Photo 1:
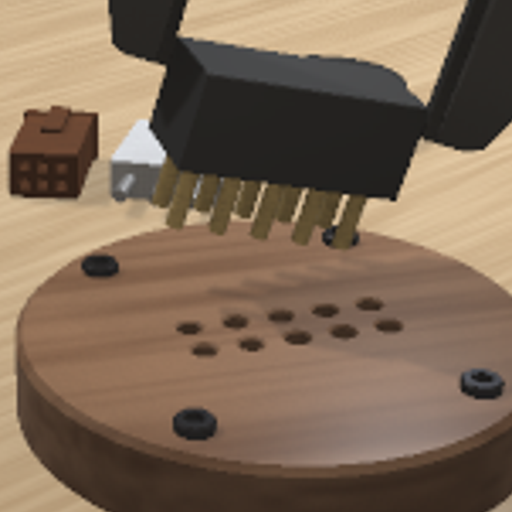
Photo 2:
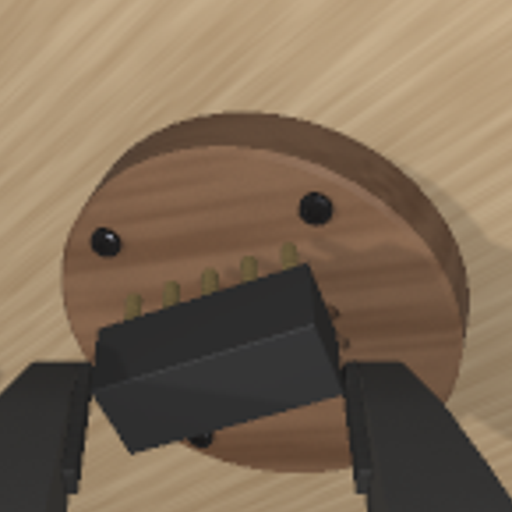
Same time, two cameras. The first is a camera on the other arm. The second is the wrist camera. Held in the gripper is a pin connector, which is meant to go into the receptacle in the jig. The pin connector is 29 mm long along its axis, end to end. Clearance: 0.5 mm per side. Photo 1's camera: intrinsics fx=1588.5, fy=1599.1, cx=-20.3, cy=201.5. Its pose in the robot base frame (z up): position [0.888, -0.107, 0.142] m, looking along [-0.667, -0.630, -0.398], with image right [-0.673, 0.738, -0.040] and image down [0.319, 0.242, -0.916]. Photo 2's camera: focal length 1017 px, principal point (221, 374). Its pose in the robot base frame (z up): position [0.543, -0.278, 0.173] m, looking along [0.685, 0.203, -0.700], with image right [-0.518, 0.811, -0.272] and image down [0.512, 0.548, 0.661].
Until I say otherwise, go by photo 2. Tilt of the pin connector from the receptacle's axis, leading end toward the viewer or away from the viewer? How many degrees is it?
Away, 6 degrees

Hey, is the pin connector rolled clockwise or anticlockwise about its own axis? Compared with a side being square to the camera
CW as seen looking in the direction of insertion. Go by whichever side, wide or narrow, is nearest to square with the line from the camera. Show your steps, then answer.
Across its leading end, its midline runs from (136, 316) to (303, 263)
Square to the camera, that would run from (127, 289) to (307, 290)
So it's rolled about 22° anticlockwise
So: Anticlockwise

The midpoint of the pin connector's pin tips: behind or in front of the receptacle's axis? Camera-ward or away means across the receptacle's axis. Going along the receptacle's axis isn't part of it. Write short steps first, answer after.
Photo 2: leading end at (217, 290), receptacle at (261, 336)
Photo 1: leading end at (250, 225), receptacle at (288, 326)
Let g be the gap along the axis, d the offset away from photo 2's camera, and s the offset to the right in photo 2
s ≈ -11.9 mm
In photo 2 it looks -5.3 mm out along the axis: 0.68 g + 0.73 d + 0.03 s = -5.3
In photo 1 it looks 17.3 mm out along the axis: 0.88 g - 0.45 d - 0.12 s = 17.3
Solving: g = 9.9 mm, d = -16.0 mm
So: In front

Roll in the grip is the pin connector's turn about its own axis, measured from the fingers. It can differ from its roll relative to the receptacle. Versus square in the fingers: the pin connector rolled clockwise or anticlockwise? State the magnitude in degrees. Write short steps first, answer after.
Across its leading end, its midline runs from (136, 316) to (303, 263)
Square in the fingers, that would run from (127, 290) to (307, 290)
So it's rolled about 22° anticlockwise
So: Anticlockwise, 22 degrees

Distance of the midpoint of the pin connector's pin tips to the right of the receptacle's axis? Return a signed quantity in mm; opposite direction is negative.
-11.9

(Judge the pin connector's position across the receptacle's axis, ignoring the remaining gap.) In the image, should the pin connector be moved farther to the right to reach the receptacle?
Yes

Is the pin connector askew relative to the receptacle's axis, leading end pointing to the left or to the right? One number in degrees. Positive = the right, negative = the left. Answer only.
-15

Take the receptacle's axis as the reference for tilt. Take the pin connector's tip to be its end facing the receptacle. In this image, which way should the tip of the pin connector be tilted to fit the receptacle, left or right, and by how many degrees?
Right, 15 degrees
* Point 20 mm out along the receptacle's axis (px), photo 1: (293, 216)
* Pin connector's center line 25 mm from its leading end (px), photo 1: (294, 95)
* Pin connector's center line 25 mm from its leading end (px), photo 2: (217, 377)
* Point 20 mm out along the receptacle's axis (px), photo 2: (237, 401)
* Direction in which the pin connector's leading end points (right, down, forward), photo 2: [0.00, -0.67, 0.74]
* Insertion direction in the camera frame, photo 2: [0.27, -0.66, 0.70]
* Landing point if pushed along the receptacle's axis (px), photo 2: (231, 260)
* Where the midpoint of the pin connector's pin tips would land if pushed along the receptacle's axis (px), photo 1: (248, 275)

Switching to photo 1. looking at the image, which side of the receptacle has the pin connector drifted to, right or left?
left

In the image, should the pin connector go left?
No
